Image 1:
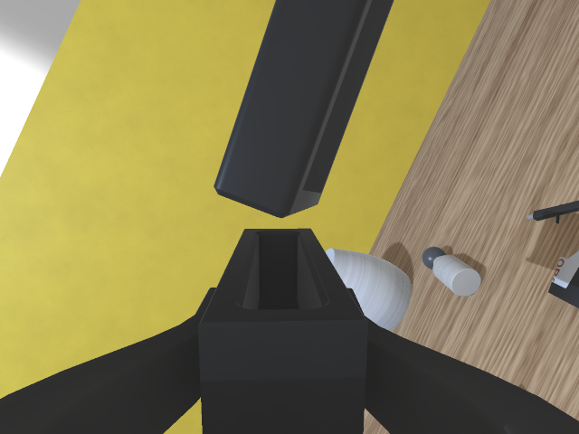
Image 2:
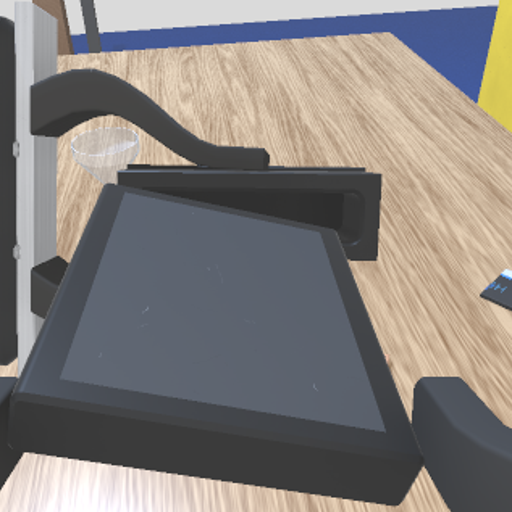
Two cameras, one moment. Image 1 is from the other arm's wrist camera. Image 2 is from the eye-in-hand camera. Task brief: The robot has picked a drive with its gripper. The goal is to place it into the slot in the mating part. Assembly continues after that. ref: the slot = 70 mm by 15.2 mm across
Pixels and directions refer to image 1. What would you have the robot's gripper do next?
Swing the drive's tail end 20° left, pivoting on its leading end. Turn it 12° counterclockwise, as seen from its tail end. Move the drive 1 mm left and 9 mm farther from the camera. Then slide it straight in.

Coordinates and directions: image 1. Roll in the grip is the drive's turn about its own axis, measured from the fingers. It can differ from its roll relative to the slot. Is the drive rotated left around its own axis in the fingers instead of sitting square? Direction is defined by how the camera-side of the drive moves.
Yes
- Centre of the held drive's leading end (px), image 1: x=284, y=202
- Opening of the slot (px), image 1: x=279, y=255
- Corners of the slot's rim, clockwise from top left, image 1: x=258, y=231, x=297, y=231, x=324, y=305, x=240, y=306
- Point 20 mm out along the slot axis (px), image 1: x=279, y=184
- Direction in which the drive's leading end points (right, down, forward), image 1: [-0.34, 0.93, 0.11]
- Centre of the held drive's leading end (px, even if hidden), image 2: x=219, y=225
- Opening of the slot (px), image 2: x=249, y=216
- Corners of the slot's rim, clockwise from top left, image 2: x=137, y=190, x=361, y=193, x=359, y=241, x=137, y=239
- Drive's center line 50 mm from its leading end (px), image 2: x=219, y=329
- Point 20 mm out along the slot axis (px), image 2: x=252, y=223
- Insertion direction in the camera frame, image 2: [-0.01, -0.17, 0.98]
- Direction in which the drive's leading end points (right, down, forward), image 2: [-0.01, -0.50, 0.87]
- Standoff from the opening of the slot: 16 mm
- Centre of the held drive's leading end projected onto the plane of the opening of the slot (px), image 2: x=219, y=219
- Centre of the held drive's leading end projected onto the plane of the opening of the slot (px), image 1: x=284, y=264

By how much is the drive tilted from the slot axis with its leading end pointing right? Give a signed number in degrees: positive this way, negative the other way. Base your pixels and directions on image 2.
-1
